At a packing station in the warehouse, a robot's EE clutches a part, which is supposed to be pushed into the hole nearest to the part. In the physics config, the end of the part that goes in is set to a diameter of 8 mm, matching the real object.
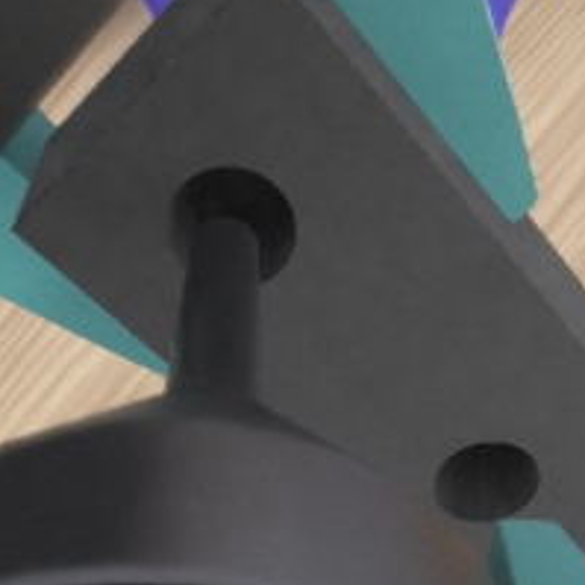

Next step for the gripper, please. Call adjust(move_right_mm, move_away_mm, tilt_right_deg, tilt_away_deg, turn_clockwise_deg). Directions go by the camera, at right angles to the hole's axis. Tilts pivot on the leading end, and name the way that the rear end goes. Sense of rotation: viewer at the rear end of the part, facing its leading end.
adjust(0.4, -0.6, -1, -1, 0)
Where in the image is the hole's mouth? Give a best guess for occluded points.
[231, 231]
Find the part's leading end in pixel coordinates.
[225, 248]
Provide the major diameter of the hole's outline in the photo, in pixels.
132
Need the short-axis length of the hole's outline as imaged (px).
122
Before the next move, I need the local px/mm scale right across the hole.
10.5
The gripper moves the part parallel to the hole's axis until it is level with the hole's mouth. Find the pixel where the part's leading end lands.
[226, 236]
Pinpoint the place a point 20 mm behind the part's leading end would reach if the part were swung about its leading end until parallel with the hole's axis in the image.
[210, 373]
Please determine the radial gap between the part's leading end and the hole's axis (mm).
1
